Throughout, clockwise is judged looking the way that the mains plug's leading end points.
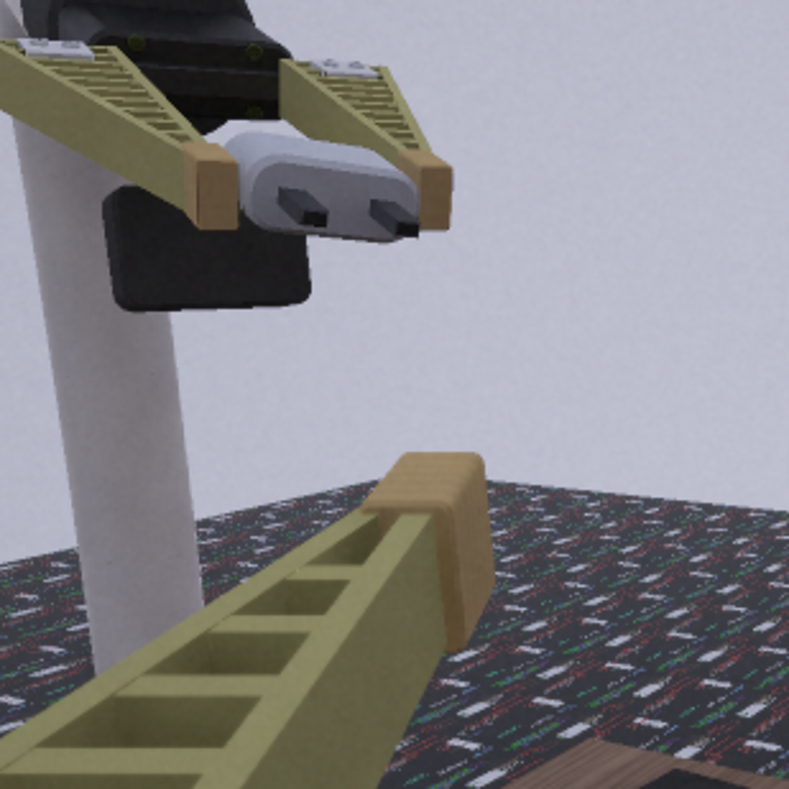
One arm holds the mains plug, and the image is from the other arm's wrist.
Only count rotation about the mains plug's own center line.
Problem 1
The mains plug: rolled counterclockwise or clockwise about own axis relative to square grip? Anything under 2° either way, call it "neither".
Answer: Counterclockwise

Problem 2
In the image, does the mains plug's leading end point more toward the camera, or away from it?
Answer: Toward
